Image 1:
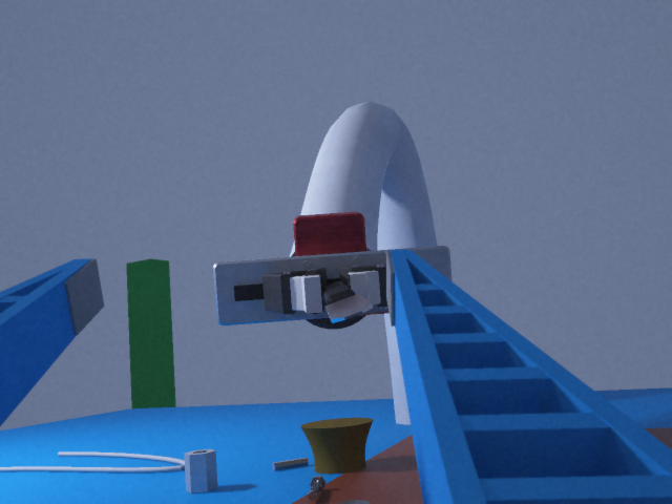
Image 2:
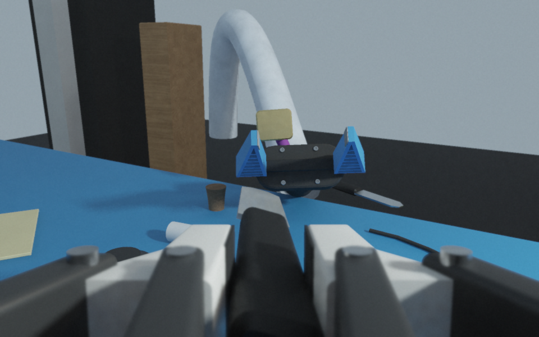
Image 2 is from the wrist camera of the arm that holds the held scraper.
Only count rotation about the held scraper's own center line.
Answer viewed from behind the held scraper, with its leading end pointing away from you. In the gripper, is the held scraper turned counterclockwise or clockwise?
clockwise
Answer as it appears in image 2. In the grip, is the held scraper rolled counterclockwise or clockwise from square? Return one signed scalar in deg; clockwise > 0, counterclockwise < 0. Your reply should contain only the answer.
16
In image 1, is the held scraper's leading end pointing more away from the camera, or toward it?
toward
